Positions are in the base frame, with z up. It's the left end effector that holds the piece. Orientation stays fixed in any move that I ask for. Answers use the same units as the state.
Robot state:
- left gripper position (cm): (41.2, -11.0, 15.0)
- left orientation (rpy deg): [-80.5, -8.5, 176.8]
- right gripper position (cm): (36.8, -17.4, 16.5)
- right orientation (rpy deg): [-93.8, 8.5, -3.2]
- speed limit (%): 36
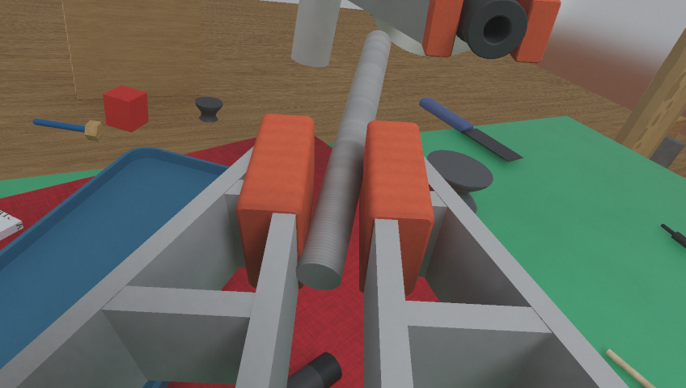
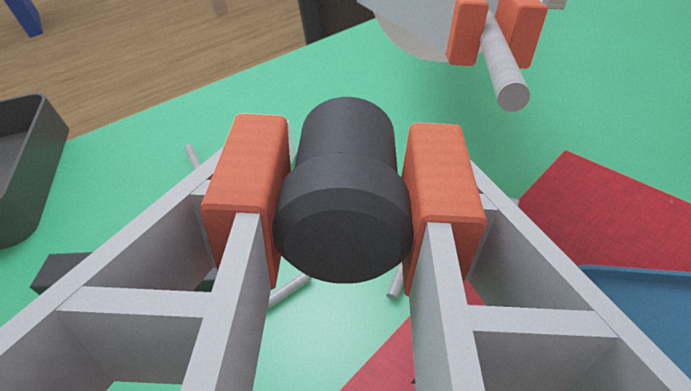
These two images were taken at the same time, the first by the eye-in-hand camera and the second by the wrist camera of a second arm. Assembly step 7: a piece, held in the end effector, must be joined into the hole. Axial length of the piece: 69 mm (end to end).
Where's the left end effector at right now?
(41.2, -11.0, 15.0)
